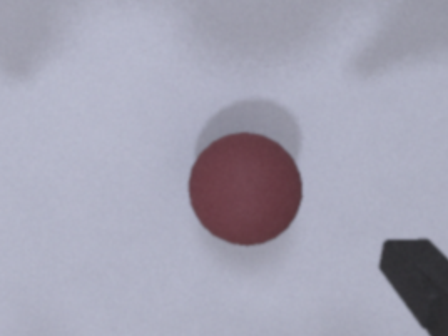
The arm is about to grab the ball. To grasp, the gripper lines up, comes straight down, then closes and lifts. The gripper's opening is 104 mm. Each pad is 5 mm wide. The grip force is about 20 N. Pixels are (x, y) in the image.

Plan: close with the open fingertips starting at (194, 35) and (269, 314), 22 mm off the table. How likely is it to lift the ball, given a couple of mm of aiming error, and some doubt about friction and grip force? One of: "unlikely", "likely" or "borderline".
borderline
